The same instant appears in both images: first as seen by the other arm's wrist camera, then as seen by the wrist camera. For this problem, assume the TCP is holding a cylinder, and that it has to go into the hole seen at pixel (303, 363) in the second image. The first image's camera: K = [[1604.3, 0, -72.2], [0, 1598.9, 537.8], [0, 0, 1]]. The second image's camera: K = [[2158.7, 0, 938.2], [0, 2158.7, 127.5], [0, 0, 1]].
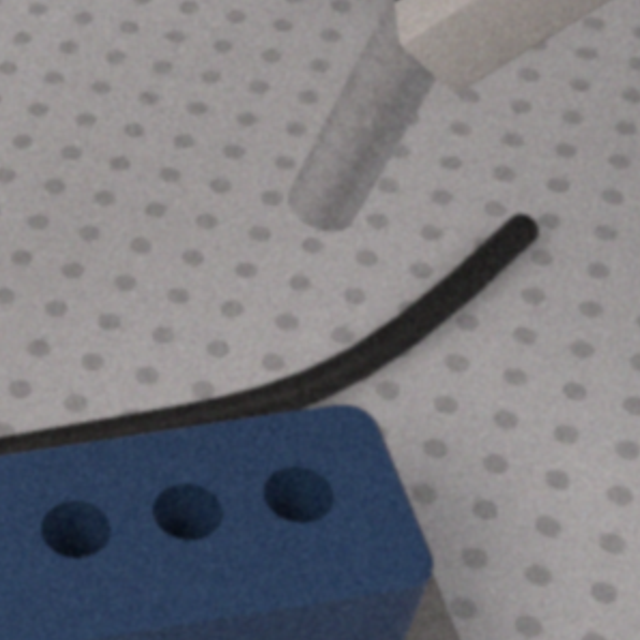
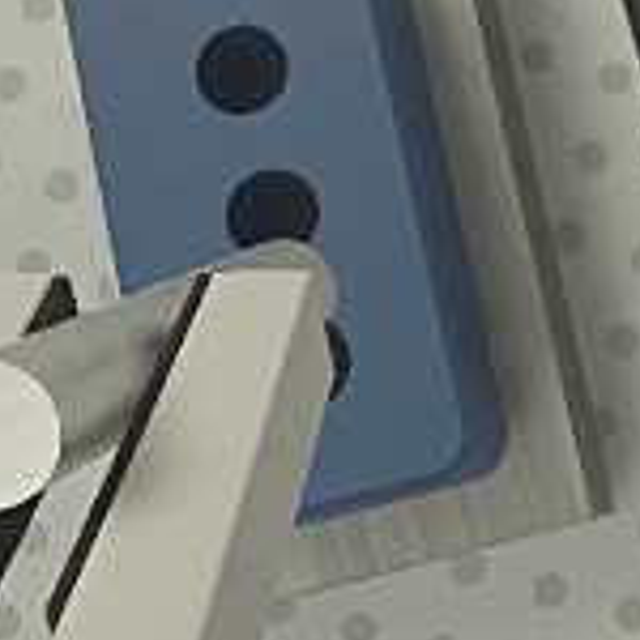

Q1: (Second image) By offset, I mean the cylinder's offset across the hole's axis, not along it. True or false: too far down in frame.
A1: False
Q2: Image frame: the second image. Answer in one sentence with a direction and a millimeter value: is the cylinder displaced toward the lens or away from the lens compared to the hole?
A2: It is displaced 9.5 mm toward the lens.
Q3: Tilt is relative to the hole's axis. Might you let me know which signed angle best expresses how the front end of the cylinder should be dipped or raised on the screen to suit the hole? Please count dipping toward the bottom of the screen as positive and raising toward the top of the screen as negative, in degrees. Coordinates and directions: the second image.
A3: +12.9°
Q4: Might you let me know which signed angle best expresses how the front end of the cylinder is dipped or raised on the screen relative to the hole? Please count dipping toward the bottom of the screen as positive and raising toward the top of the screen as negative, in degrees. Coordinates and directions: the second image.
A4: -12.9°
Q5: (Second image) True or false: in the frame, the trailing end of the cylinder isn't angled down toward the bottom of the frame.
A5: False
